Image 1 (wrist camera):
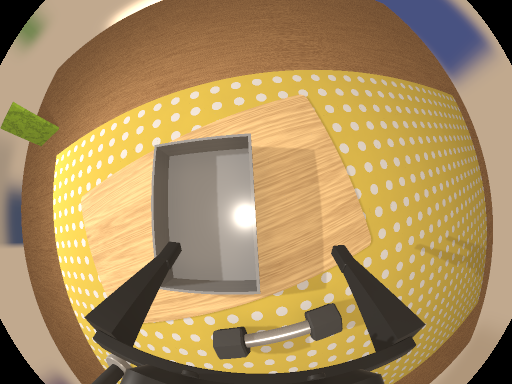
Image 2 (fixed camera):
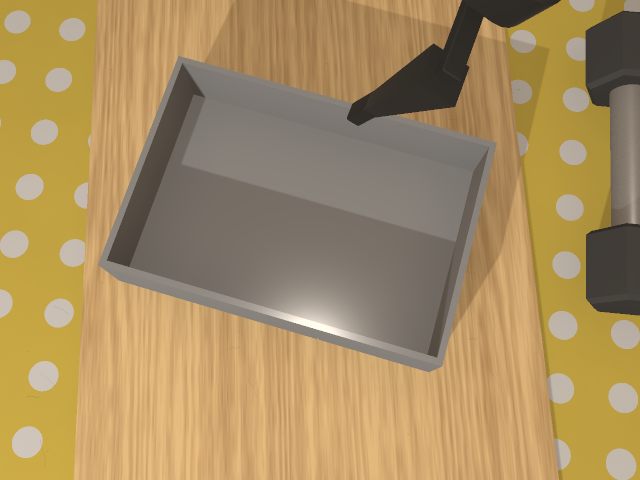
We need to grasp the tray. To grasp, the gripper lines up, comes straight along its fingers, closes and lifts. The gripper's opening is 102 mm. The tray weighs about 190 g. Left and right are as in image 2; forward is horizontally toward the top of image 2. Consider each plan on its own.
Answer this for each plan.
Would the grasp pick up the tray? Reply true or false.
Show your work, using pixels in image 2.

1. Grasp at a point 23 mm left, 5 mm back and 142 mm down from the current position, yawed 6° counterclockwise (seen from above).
Open fingertips: (318, 208) and (355, 75)
Their height above the table: 9 mm
Way in: clear.
The fingers overlap it by 42 mm from their tips.
Width at the pads: 4 mm
Once gripped, the pads press on it head-on.
Weight: about 190 g
Center of mass: (303, 217)
The pads can hold that.
Answer: true

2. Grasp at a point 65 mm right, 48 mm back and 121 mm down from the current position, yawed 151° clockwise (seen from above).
Open fingertips: (460, 119) and (492, 268)
Their height above the table: 29 mm
Way in: clear.
The fingers overlap it by 20 mm from their tips.
They meet a corner or a slope.
That's too steep for friction to hold.
Answer: false

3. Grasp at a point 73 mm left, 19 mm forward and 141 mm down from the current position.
Open fingertips: (237, 172) and (292, 46)
Their height above the table: 10 mm
Way in: clear.
The fingers overlap it by 41 mm from their tips.
Width at the pads: 4 mm
Once gripped, the pads press on it head-on.
Weight: about 190 g
Center of mass: (303, 217)
The pads can hold that.
Answer: true

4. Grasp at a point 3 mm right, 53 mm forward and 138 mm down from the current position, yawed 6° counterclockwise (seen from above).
Open fingertips: (355, 126) and (390, 0)
Their height above the table: 13 mm
Way in: a finger hits the tray at (387, 113).
Answer: false

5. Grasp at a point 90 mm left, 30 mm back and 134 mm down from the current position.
Open fingertips: (207, 239) and (266, 104)
Their height above the table: 17 mm
Way in: a finger hits the tray at (289, 90).
Answer: false
